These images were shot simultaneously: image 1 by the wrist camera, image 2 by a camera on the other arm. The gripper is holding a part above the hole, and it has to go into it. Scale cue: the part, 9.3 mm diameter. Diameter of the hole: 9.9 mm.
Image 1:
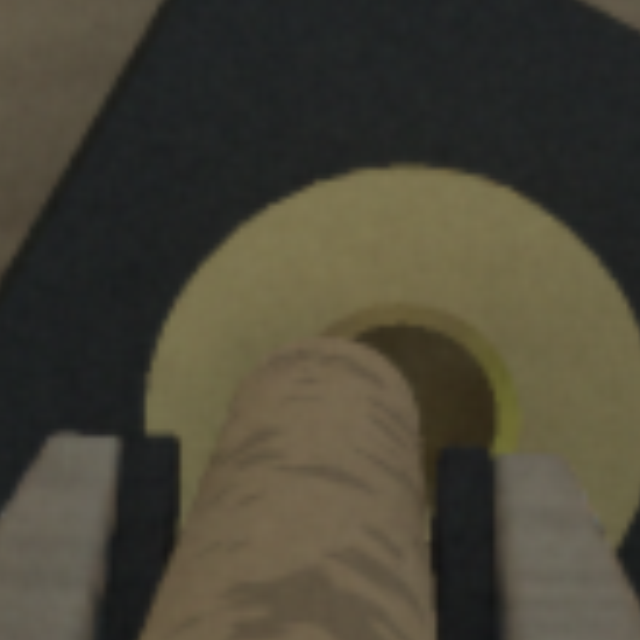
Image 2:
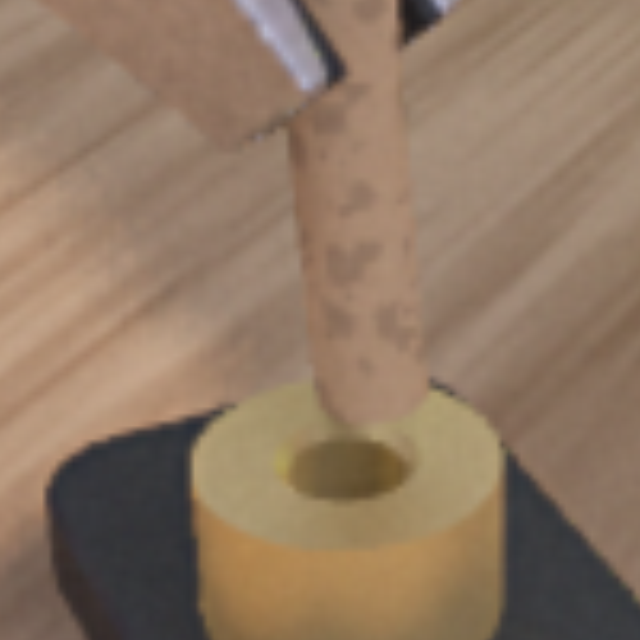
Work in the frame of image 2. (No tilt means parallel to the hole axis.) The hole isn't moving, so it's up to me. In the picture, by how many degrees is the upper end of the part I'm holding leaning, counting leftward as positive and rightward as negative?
3.3°
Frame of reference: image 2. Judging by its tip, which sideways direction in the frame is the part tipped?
Right
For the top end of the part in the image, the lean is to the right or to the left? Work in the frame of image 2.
left
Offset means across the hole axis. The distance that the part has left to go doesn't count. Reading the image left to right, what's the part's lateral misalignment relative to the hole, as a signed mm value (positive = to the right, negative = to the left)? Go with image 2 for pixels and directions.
+2 mm
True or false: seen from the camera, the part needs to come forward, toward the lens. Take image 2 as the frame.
True
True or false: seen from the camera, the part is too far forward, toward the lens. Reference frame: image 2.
False
